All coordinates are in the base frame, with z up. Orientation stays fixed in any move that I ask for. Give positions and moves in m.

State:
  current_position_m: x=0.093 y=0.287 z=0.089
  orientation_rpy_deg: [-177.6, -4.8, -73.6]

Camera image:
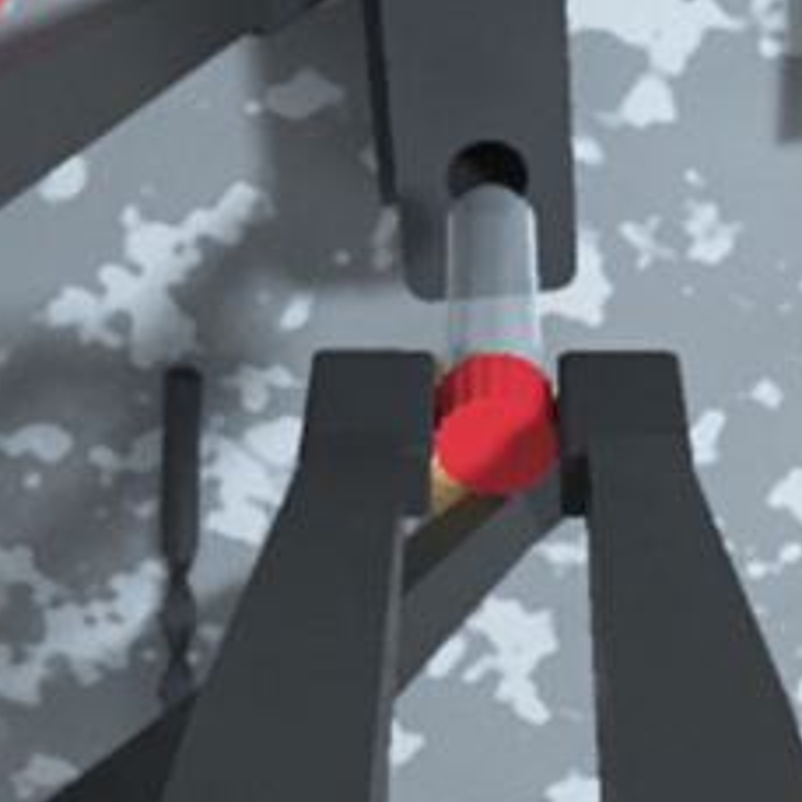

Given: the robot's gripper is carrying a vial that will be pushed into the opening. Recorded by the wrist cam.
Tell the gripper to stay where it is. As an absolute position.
x=0.093 y=0.287 z=0.089
